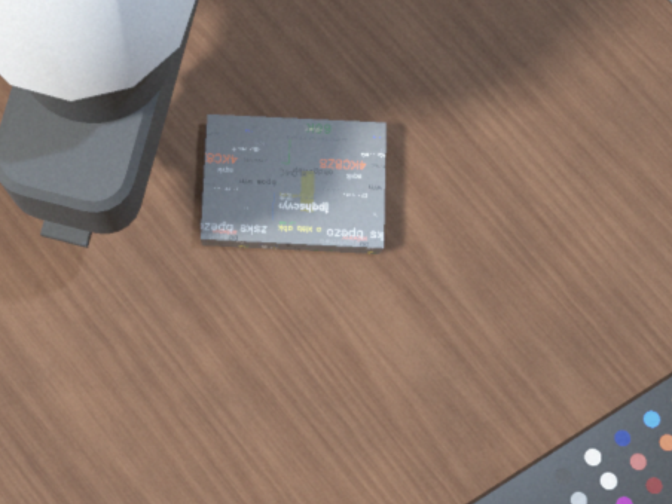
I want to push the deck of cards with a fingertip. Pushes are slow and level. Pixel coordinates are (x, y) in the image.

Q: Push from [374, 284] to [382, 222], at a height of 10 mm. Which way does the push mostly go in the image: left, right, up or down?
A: up

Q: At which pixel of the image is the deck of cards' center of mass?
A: [293, 184]

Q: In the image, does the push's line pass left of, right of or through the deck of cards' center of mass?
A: Right of it

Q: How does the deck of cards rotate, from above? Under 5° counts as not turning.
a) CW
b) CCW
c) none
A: b
